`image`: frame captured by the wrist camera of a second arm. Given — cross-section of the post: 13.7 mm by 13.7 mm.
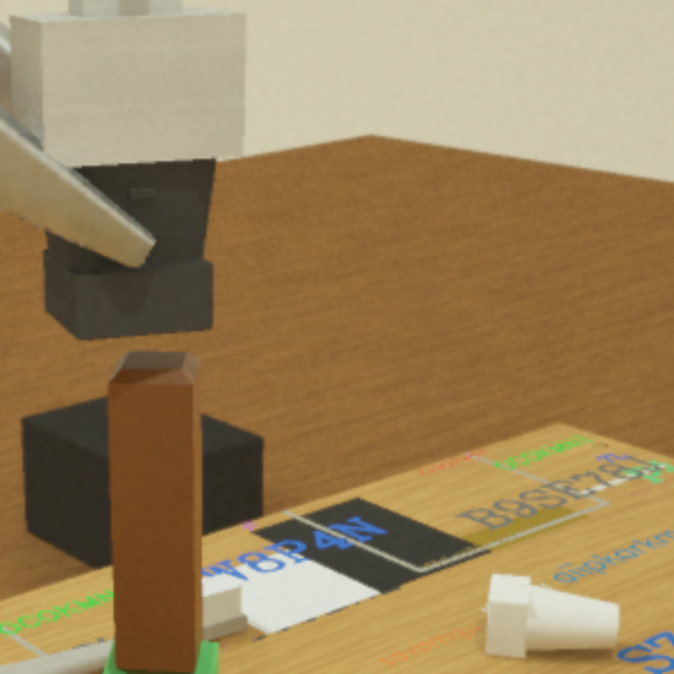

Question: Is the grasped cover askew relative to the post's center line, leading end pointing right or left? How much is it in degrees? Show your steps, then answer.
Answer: Leading end at [126, 319]
30 mm back along its center line: [125, 133]
If it were straight, that would be at [122, 135]
The difference has a component of 3.2 px right
At about 6.38 px/mm, that's 3.2 / 6.38 = 0.5 mm
Its top leans asin(0.5 / 30) = 1° that way, so its leading end points left
So: left, 1°
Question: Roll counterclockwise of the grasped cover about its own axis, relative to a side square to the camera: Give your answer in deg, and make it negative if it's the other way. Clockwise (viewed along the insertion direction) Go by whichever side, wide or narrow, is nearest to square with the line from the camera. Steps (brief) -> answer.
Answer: Across its leading end, its midline runs from [59, 325] to [192, 314]
Square to the camera, that would run from [57, 320] to [196, 319]
So it's rolled about 16° counterclockwise
So: 16
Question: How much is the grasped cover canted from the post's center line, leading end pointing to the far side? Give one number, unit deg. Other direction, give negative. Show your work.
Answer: If it were straight, the grasped cover would be seen about 74° from end-on
It's seen about 76° from end-on
Its top leans 76 - 74 = 2° to the far side, so its leading end points to the near side
So: -2
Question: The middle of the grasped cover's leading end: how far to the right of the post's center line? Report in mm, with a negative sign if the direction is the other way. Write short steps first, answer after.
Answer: Leading end at [126, 319], post at [154, 359]
Gap along the axis ≈ 6.7 mm
Pushed straight on, it lands at [127, 359]
Its miss has a component of 27.3 px left
Scale that way ≈ 6.12 px/mm
Offset = 27.3 / 6.12 = 4.5 mm
So: -4.5
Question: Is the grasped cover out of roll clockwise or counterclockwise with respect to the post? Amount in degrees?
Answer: counterclockwise, 24°
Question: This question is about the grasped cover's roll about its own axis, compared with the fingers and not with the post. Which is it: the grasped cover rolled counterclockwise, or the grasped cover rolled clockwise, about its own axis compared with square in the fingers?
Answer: counterclockwise
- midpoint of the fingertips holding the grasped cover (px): [168, 233]
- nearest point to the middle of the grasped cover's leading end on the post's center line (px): [154, 320]
